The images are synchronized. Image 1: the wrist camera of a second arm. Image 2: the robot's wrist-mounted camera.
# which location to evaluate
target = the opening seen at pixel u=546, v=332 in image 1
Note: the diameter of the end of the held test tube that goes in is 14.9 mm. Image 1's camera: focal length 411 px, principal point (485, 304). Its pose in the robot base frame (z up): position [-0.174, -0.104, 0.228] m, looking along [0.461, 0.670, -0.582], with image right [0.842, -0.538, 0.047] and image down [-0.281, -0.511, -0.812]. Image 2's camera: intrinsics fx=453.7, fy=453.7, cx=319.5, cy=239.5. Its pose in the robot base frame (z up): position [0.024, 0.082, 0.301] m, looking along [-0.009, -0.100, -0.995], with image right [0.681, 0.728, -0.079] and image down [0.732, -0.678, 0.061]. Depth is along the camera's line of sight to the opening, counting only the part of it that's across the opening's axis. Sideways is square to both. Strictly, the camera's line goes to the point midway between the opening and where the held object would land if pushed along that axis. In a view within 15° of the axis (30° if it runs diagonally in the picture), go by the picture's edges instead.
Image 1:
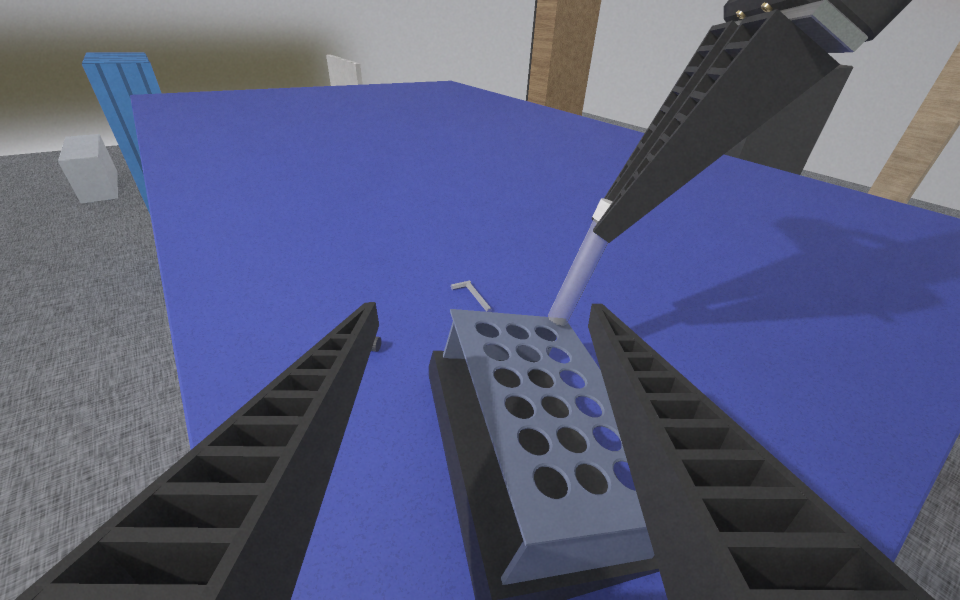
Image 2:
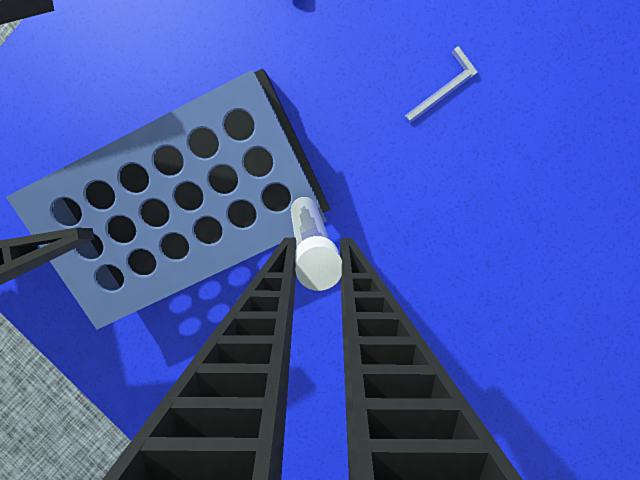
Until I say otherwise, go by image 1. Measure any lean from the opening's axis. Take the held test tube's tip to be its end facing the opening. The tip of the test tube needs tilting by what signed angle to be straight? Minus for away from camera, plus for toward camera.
-4.7°
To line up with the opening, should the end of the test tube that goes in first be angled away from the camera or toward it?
away
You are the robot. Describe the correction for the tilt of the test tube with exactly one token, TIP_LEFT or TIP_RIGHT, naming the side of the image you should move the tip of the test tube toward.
TIP_RIGHT
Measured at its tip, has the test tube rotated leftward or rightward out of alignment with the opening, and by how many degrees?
Leftward, 1.6°
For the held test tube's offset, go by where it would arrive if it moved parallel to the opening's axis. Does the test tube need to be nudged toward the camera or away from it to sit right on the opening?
Toward it
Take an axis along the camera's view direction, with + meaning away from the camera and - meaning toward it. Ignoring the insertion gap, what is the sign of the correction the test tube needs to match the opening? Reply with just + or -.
-
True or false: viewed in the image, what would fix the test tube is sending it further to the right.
False
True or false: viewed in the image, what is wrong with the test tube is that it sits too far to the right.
True
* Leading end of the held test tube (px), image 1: (556, 320)
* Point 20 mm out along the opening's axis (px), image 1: (557, 309)
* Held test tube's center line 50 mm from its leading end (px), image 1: (587, 258)
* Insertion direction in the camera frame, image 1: [-0.27, 0.82, 0.51]
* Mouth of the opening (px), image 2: (276, 197)
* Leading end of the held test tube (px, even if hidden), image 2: (303, 209)
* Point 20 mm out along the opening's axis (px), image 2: (273, 205)
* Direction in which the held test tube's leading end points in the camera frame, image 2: [-0.10, -0.31, 0.94]
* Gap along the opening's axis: 3.4 mm
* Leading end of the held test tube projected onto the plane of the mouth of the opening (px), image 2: (304, 208)
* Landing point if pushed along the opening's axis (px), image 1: (555, 324)
